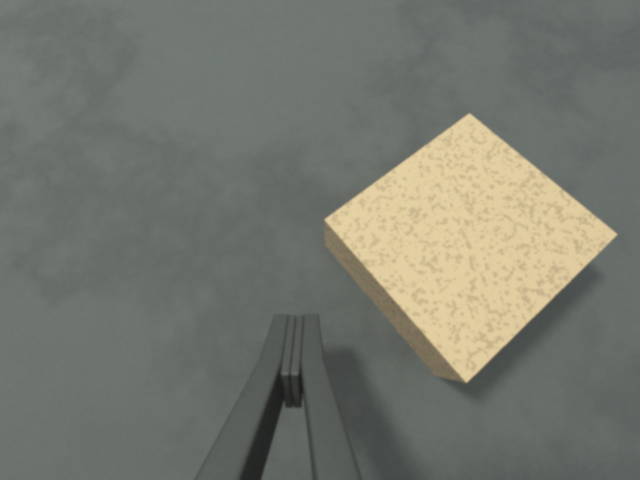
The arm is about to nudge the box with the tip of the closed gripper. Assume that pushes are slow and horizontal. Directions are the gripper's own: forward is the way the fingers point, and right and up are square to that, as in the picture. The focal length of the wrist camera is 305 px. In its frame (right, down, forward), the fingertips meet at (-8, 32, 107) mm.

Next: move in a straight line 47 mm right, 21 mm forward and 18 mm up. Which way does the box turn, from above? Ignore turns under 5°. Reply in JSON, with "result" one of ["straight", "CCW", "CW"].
{"result": "straight"}

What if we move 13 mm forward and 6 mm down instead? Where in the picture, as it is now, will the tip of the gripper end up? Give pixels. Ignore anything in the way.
(300, 317)

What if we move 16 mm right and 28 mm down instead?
(340, 381)
